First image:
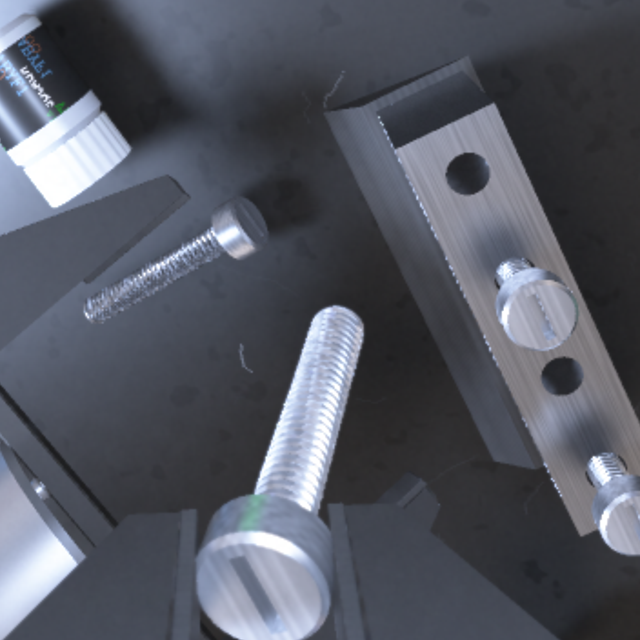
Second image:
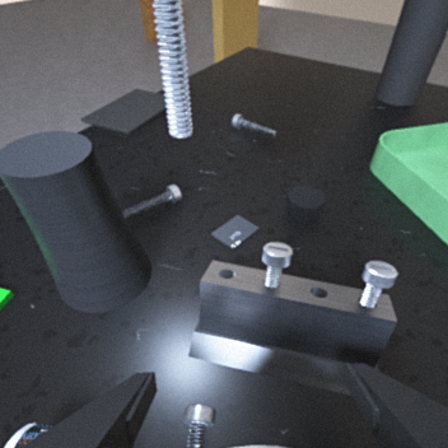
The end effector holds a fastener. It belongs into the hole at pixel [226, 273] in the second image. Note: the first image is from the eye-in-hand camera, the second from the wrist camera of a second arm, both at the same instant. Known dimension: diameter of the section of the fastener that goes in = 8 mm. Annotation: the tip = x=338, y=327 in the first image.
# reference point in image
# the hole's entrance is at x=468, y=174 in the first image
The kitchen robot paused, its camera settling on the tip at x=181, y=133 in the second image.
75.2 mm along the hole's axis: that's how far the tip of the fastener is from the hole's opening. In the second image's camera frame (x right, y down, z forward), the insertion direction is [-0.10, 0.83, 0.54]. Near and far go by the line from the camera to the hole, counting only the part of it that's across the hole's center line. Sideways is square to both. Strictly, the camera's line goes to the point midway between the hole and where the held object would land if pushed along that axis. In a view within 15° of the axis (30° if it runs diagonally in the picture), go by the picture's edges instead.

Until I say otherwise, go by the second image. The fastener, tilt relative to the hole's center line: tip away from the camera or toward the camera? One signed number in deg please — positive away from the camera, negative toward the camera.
15
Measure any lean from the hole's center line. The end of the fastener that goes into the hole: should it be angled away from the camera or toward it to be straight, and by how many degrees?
Toward the camera, 15°
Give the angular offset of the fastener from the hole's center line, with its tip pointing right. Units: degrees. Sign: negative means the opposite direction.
4
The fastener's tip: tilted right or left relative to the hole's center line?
Right
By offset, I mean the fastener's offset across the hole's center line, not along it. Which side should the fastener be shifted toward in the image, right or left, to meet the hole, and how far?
Right, 21 mm
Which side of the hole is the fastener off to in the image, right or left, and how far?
Left, 21 mm
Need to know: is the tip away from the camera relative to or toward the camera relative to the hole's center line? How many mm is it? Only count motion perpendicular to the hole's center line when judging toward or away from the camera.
26 mm toward
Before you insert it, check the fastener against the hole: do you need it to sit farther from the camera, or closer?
Farther
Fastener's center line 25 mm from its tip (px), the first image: x=309, y=425
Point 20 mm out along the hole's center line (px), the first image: x=487, y=202
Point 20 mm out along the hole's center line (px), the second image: x=229, y=242
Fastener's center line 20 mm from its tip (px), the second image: x=174, y=66
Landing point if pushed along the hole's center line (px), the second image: x=184, y=302
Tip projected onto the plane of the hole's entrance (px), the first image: x=308, y=184
